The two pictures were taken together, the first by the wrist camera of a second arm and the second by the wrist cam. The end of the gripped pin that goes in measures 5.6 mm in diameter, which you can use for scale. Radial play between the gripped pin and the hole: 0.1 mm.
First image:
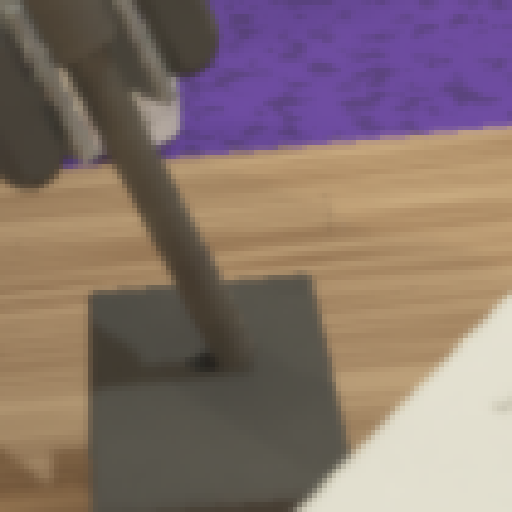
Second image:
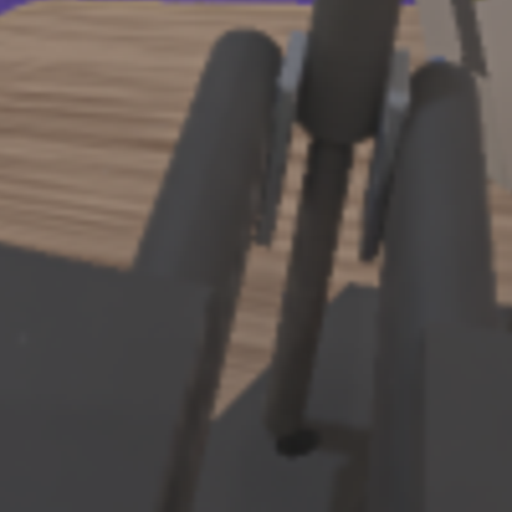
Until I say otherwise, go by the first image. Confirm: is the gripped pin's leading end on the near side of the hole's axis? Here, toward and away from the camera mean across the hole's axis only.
yes
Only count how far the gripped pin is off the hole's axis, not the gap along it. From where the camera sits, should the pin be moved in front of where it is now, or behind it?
behind
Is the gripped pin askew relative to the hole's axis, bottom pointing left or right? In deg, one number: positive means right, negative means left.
19
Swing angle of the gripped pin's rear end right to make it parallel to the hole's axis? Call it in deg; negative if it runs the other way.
19
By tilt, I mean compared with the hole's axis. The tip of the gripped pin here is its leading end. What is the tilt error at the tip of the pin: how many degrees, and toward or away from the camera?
10° away from the camera
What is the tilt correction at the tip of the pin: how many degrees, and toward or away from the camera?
10° toward the camera
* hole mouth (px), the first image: [208, 360]
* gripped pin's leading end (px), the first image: [236, 357]
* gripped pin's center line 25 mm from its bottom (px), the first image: [156, 198]
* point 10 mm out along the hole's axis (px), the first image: [202, 287]
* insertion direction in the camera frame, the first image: [0.07, 0.87, 0.49]
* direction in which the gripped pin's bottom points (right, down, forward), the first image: [0.38, 0.71, 0.59]
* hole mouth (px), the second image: [297, 442]
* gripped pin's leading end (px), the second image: [282, 421]
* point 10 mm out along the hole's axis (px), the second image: [279, 385]
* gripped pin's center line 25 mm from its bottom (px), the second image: [308, 276]
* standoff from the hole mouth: 1.2 mm
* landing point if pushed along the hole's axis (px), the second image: [284, 427]
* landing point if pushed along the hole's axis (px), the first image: [237, 365]
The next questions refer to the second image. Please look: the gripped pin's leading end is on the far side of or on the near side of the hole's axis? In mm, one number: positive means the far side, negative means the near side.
4.0
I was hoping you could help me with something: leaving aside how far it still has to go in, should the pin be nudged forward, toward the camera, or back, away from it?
forward
